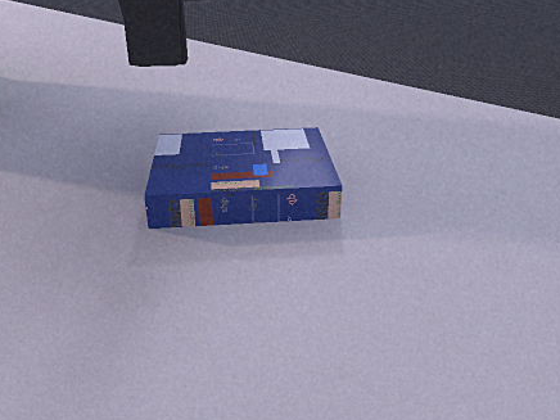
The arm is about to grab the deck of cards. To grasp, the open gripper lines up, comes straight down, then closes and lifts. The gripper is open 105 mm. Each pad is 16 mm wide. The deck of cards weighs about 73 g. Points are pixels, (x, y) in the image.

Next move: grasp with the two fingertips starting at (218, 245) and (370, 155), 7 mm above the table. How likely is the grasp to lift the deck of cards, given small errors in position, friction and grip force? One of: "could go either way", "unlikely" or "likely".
unlikely
